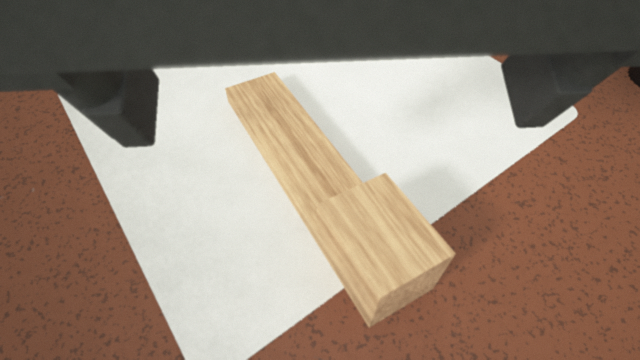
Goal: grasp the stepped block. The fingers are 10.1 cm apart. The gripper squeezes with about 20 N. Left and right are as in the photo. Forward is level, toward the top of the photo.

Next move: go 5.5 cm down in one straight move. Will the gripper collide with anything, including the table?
No.
